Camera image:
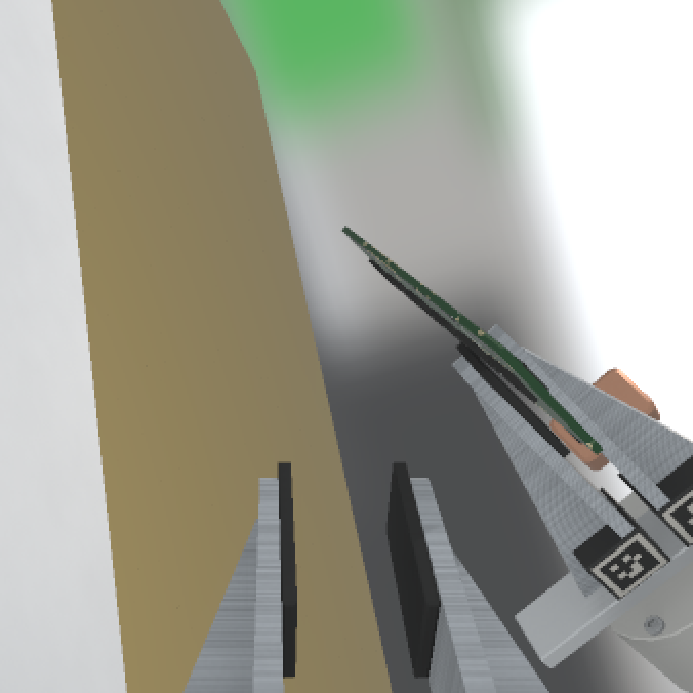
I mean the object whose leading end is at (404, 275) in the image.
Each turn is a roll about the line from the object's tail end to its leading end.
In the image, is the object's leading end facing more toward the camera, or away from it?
toward
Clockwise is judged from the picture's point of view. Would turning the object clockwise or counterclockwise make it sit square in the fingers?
clockwise
